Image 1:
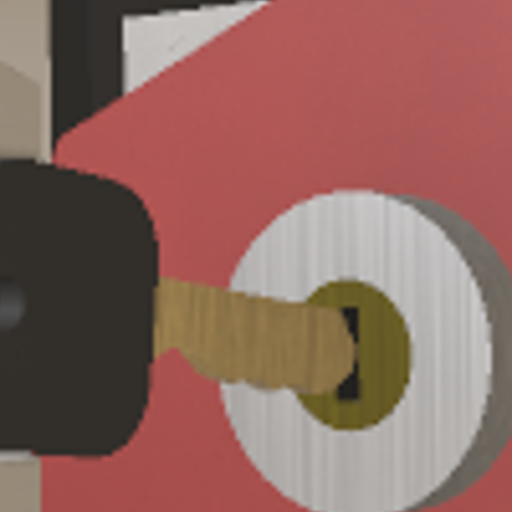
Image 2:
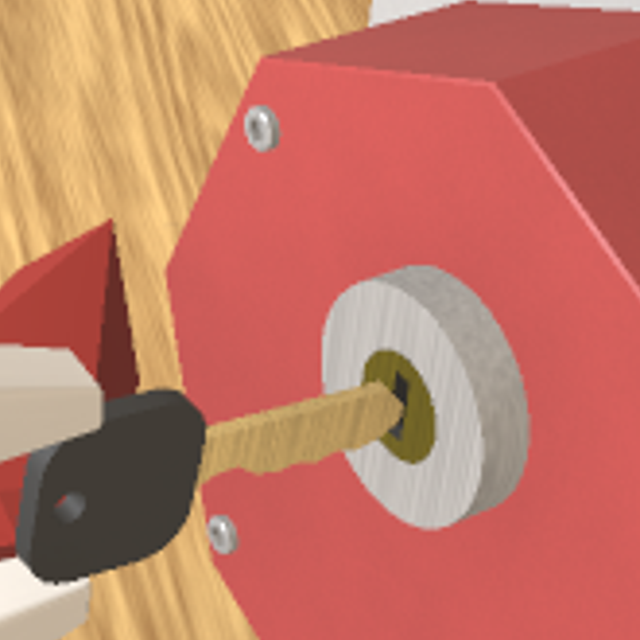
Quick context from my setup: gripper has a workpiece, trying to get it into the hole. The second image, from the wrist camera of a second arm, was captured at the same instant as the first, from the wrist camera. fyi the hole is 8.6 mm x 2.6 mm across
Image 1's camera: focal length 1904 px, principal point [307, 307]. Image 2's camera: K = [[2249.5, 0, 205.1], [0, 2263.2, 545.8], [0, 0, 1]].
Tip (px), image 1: [345, 356]
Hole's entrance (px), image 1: [347, 355]
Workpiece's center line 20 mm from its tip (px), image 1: [213, 336]
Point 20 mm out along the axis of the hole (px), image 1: [212, 362]
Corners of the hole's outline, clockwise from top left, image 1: [334, 308], [358, 308], [360, 402], [336, 402]
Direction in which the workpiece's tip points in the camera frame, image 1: [0.56, 0.10, 0.82]
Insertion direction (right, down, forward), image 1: [0.57, -0.01, 0.82]
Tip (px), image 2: [396, 408]
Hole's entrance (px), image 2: [398, 406]
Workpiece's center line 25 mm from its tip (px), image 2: [224, 455]
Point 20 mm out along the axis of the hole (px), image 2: [258, 459]
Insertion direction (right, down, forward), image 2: [0.82, -0.32, 0.47]
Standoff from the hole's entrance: 0.3 mm
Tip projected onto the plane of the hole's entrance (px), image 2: [398, 407]
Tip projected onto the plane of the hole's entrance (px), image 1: [347, 356]
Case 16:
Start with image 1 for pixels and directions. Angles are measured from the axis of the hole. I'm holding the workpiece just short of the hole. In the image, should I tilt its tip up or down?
Up
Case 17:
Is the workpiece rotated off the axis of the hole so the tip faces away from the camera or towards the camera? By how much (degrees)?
0.8° away
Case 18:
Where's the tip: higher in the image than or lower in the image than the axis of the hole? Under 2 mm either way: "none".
none
